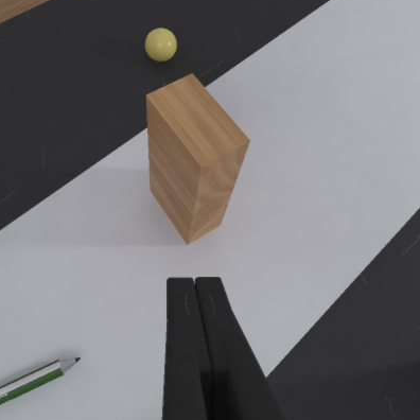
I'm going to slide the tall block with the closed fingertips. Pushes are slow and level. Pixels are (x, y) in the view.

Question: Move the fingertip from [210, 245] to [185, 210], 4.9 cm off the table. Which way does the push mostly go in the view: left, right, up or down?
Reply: up

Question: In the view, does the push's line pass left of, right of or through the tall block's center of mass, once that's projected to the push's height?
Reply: Left of it

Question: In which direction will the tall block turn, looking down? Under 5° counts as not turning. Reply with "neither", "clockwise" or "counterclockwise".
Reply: clockwise
